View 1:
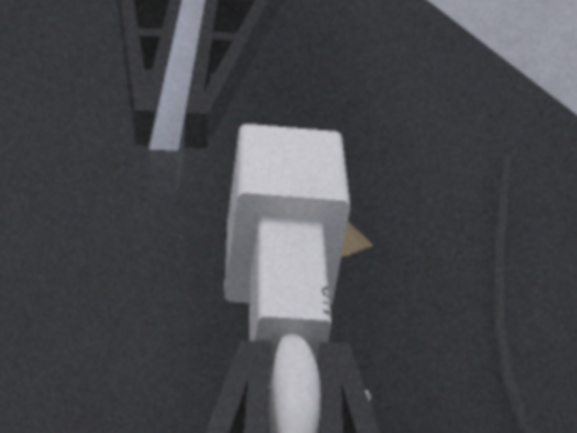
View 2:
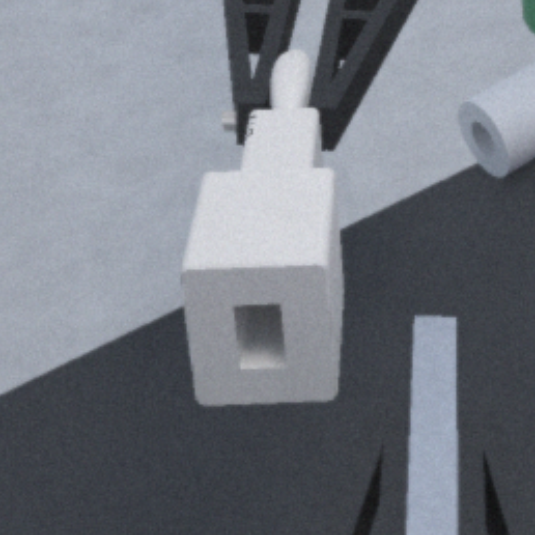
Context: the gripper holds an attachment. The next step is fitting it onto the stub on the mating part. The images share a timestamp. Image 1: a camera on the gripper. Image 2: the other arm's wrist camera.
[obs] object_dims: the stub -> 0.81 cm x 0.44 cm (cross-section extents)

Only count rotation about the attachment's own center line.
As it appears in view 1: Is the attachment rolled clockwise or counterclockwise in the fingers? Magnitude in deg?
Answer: 5° clockwise
